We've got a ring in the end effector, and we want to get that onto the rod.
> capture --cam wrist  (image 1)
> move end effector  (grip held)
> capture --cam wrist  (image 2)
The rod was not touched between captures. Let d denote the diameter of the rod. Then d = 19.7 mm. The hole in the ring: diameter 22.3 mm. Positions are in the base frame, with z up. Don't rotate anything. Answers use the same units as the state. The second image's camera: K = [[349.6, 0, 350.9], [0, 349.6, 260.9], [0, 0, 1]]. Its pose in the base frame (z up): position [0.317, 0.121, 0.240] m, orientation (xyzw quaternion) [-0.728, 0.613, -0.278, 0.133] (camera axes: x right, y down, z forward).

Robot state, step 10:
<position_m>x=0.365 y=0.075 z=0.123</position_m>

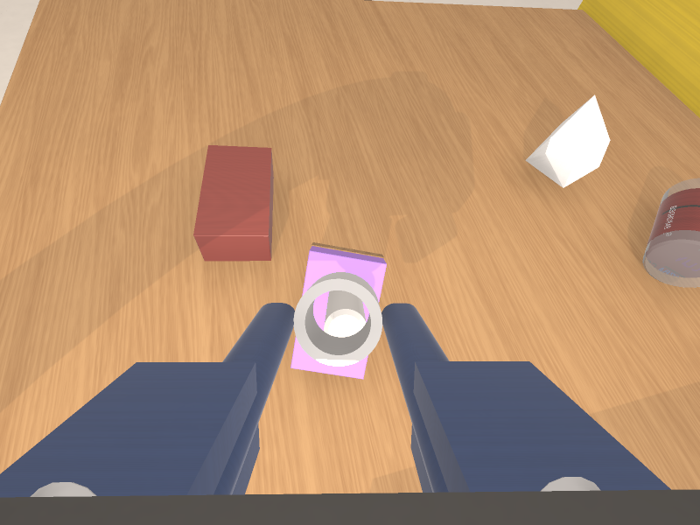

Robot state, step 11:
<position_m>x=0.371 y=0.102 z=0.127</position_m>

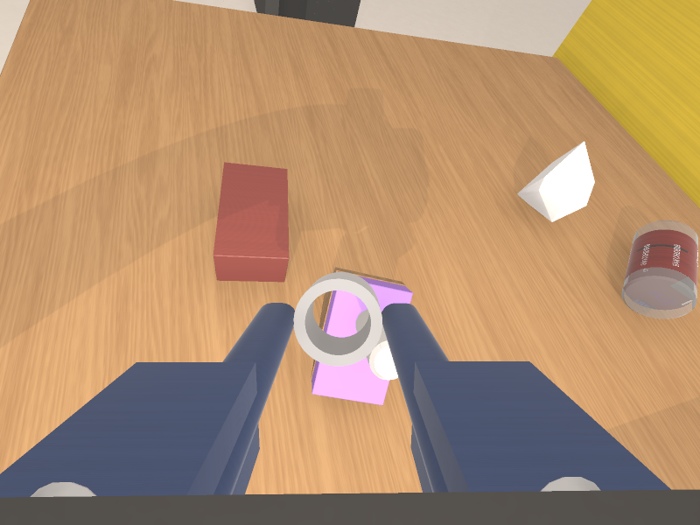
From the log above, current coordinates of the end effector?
x=0.371 y=0.102 z=0.127

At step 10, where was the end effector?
x=0.365 y=0.075 z=0.123
